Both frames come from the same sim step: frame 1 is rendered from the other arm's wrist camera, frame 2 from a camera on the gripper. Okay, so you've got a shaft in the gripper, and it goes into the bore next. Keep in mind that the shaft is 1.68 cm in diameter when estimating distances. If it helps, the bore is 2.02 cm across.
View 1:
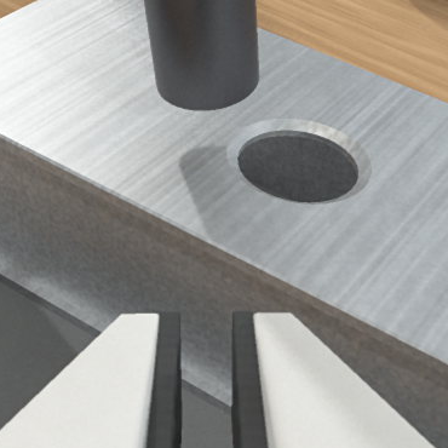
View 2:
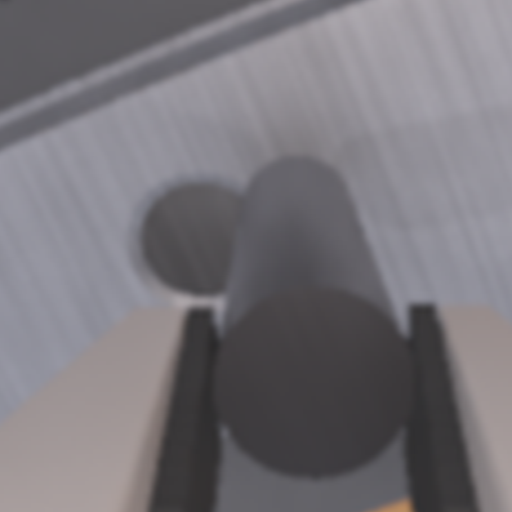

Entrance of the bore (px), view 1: [299, 158]
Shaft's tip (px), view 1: [207, 78]
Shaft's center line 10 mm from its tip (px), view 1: [202, 23]
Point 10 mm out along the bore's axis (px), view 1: [309, 105]
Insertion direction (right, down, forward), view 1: [-0.09, 0.70, 0.71]
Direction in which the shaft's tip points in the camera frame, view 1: [0.08, 0.64, 0.77]
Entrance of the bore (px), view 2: [201, 243]
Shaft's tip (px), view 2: [297, 210]
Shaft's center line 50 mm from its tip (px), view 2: [304, 285]
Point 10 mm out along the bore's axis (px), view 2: [196, 268]
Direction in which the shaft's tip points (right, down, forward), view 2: [-0.03, -0.25, 0.97]
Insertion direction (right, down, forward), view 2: [0.00, -0.43, 0.90]
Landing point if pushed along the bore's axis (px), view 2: [297, 191]
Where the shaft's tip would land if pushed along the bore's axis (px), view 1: [203, 125]

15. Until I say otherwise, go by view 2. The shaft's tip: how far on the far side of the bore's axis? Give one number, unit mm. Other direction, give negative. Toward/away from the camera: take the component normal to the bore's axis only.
-11

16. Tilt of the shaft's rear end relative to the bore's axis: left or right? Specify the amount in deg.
0°

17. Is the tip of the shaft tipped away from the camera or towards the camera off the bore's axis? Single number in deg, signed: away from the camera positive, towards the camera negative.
11

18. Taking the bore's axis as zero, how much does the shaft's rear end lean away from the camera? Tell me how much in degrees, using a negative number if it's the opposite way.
-11
